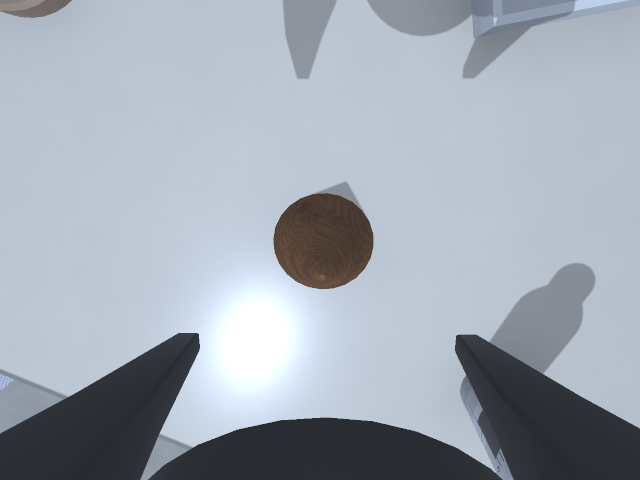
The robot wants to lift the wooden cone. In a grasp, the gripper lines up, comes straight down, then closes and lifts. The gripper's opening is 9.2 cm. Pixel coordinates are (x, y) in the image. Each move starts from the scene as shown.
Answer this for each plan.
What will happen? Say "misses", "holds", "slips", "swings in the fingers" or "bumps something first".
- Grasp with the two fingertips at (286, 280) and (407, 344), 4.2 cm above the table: misses
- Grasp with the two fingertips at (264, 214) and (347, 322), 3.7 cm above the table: slips
